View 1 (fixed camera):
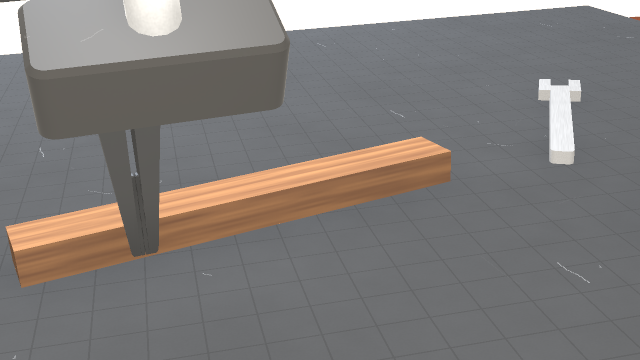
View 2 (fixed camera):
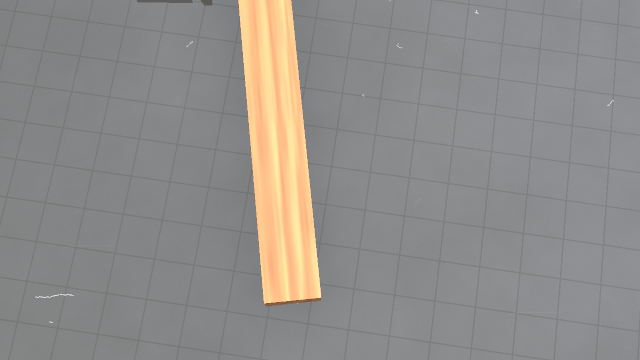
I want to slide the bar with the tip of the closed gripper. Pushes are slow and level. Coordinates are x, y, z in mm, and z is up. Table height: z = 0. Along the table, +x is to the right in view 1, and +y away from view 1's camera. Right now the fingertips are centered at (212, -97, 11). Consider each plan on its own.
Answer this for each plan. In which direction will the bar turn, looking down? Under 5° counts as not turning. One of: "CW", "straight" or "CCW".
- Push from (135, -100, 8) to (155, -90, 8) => straight
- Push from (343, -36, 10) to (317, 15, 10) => CCW
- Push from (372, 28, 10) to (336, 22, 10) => straight
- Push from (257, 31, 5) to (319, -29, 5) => CW
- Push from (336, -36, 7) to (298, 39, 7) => CCW
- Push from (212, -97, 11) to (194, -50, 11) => CW
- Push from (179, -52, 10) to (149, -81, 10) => straight
